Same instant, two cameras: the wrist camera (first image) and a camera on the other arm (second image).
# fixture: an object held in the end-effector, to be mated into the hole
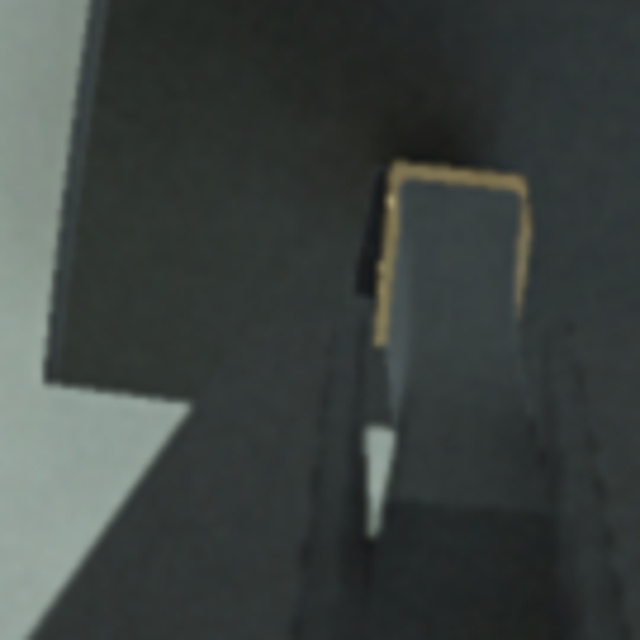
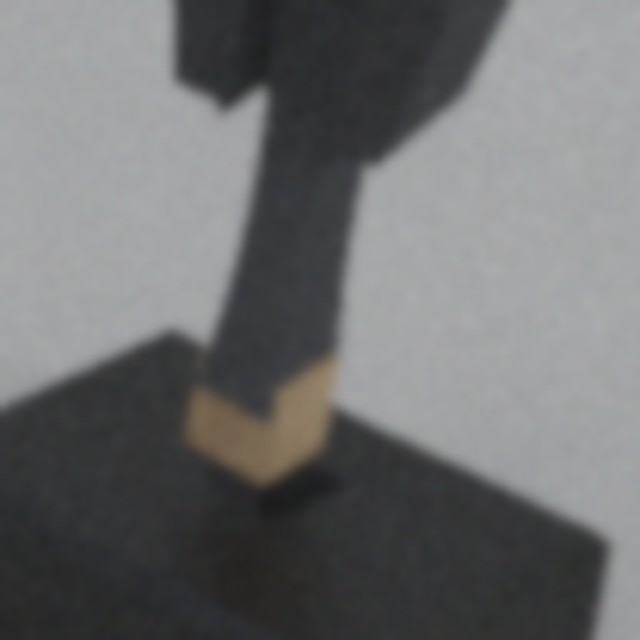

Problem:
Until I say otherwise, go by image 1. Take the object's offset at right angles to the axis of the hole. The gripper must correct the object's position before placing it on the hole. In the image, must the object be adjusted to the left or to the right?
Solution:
To the left
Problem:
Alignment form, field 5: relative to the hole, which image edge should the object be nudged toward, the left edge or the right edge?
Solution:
Left edge
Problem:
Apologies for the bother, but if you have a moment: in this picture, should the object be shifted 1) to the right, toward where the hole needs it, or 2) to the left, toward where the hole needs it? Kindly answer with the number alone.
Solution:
2
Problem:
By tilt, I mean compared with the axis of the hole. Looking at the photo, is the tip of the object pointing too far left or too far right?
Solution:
It's pointing too far right.
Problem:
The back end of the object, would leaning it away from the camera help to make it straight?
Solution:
Yes
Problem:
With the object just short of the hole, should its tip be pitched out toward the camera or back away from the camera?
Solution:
Out toward the camera
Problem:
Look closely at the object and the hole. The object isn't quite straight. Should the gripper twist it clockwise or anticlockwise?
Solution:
clockwise
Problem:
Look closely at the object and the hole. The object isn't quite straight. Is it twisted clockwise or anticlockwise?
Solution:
anticlockwise
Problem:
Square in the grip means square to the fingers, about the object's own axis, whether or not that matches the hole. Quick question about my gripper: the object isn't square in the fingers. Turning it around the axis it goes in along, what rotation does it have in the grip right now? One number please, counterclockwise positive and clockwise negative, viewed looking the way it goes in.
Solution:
-8°
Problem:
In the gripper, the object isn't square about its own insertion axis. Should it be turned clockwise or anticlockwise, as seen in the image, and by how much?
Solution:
anticlockwise, 8°
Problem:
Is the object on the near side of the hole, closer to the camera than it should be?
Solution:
Yes
